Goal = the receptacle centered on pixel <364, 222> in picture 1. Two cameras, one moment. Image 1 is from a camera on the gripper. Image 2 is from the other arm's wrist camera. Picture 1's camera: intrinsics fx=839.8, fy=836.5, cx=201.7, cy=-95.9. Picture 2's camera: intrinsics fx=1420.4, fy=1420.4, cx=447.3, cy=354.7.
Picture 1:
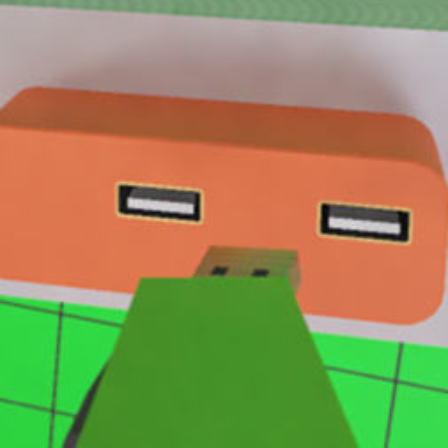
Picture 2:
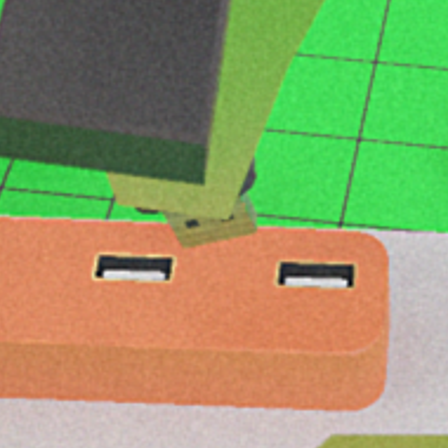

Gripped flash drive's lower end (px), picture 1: [255, 262]
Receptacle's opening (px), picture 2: [316, 274]
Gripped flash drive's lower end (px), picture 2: [219, 231]
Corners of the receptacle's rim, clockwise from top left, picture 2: [279, 261], [355, 264], [353, 288], [276, 285]
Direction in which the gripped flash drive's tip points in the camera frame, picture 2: [0.16, 0.52, 0.84]
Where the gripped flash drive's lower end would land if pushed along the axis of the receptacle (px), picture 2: [227, 276]
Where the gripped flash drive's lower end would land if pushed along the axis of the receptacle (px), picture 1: [263, 219]
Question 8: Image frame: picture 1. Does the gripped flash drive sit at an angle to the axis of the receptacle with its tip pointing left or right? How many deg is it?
10° right
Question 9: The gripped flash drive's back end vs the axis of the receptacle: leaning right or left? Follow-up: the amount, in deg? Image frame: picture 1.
10° left
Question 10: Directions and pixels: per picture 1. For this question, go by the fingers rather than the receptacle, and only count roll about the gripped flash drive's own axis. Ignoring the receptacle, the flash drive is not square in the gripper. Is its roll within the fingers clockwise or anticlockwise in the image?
Anticlockwise
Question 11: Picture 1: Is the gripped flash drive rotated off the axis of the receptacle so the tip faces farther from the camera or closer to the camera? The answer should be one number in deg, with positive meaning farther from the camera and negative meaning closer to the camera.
-4
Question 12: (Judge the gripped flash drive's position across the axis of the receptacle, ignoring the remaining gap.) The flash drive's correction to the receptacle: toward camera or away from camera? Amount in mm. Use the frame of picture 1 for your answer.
Toward camera, 1 mm.
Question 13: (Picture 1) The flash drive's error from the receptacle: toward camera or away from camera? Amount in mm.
Away from camera, 1 mm.
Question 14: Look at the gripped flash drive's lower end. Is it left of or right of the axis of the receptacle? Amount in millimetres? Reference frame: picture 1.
14 mm left
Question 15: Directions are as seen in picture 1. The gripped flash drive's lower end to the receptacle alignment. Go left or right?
Right
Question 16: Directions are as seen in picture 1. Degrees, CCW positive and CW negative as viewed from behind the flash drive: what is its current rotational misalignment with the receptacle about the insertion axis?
10°
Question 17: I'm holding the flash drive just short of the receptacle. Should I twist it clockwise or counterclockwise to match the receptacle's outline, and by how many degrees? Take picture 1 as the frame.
Clockwise, 10 degrees.
